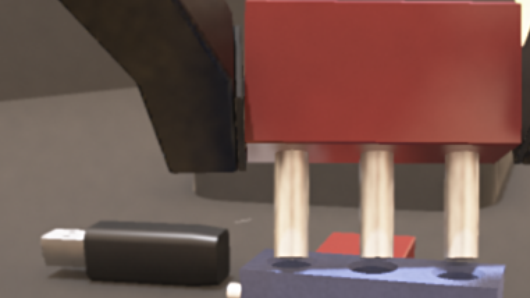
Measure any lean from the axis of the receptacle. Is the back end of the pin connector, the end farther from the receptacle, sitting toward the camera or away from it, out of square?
Away from it

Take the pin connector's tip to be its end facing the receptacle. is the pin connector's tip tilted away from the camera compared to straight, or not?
no
